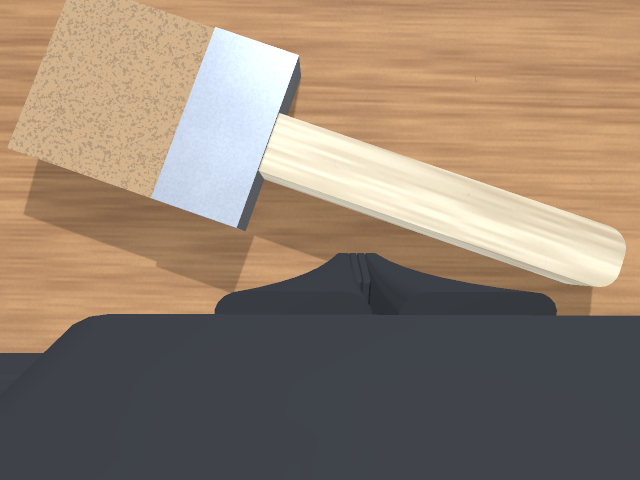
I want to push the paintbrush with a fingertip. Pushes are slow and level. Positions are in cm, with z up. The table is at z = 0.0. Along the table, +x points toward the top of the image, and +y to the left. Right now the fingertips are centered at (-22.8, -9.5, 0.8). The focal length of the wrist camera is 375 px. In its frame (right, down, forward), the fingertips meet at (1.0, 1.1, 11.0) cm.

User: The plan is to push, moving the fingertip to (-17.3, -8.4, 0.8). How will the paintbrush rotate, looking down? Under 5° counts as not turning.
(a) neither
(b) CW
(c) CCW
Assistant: c
